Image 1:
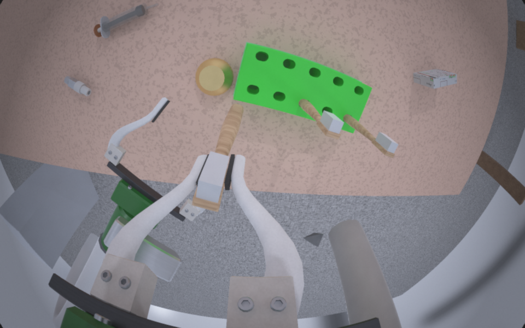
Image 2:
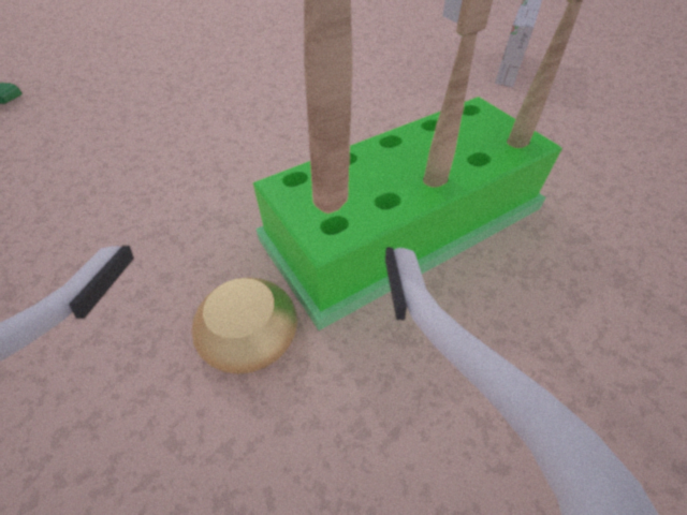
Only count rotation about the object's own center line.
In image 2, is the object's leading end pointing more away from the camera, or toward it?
Away
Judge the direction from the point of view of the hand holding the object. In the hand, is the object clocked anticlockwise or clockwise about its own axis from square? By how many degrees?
Clockwise, 18.0°
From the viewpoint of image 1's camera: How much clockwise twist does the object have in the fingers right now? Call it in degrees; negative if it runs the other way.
18.0
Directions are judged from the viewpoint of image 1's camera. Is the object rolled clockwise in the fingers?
Yes
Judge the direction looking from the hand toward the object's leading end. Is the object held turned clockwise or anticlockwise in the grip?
Clockwise
